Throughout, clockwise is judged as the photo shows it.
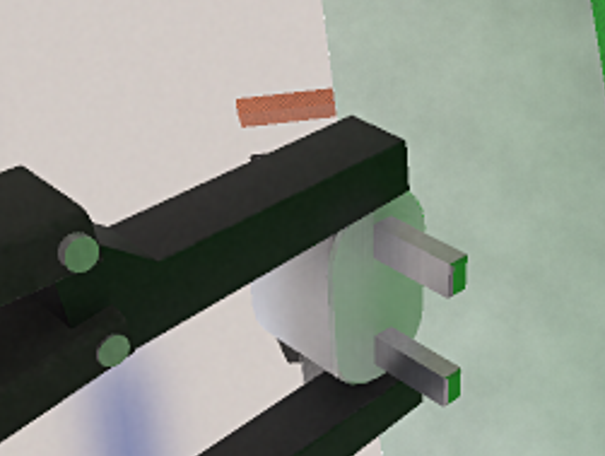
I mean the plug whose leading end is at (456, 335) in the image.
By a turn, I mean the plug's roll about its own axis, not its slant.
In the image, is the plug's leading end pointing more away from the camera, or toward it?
toward
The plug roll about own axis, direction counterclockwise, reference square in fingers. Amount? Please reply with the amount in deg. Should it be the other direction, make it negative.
-6
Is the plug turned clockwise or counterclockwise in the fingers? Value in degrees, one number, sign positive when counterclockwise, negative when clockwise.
-6
